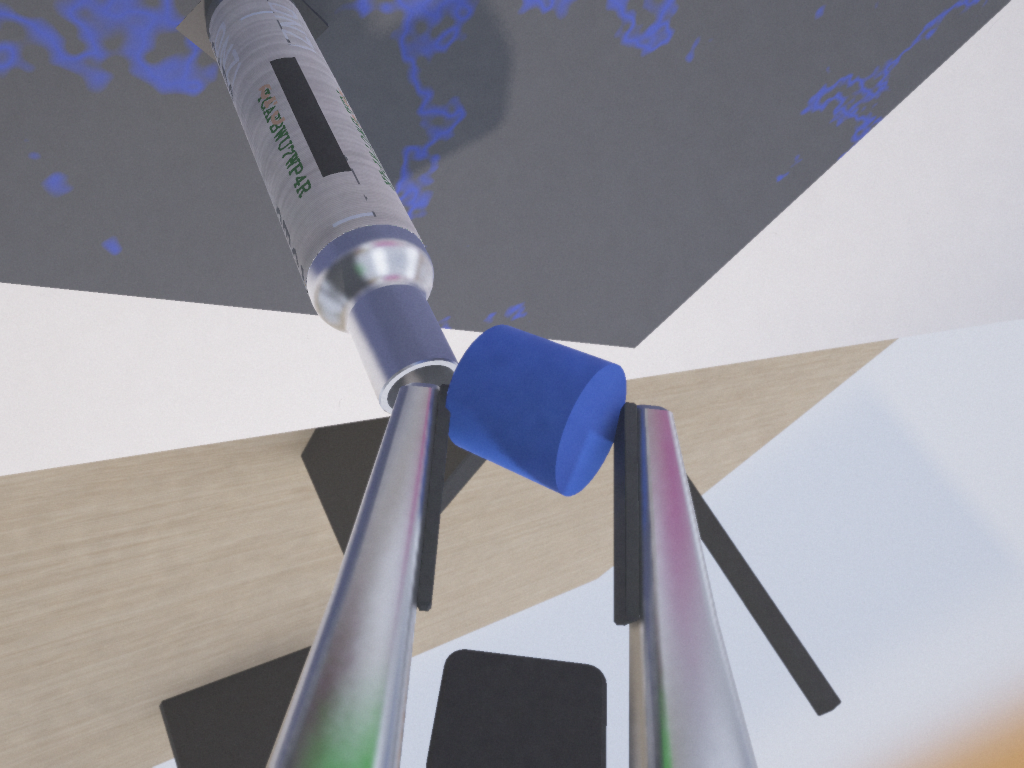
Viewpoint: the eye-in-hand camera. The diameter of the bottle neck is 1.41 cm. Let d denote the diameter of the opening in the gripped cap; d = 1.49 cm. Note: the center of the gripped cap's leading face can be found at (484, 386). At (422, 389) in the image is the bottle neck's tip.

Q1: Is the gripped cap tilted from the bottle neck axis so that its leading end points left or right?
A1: left
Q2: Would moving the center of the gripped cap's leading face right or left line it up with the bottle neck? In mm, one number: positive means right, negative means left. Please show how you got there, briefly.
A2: Leading end at (484, 386), bottle neck at (422, 389)
Gap along the axis ≈ 6.6 mm
Pushed straight on, it lands at (468, 354)
Its miss has a component of 56.8 px right
Scale that way ≈ 6.37 px/mm
Offset = 56.8 / 6.37 = 8.9 mm
Answer: -8.9
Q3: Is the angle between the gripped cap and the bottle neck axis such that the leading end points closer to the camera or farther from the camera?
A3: farther
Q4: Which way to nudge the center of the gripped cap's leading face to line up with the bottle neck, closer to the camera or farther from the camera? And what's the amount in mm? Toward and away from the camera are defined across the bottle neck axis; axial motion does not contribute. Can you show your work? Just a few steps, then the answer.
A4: Leading end at (484, 386), bottle neck at (422, 389)
Gap along the axis ≈ 6.6 mm
Pushed straight on, it lands at (468, 354)
Its miss has a component of 10.9 px closer to the camera
Scale that way ≈ 3.57 px/mm
Offset = 10.9 / 3.57 = 3.1 mm
Answer: farther, 3.1 mm
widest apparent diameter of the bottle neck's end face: 89 px
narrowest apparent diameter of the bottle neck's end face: 49 px
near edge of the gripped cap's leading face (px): (465, 349)
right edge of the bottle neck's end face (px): (461, 369)
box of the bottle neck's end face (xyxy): [379, 359, 463, 417]
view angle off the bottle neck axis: 56 degrees
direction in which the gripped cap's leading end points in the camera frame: [-0.82, -0.33, 0.47]
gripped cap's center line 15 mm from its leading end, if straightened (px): (526, 466)
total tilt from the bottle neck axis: 34 degrees
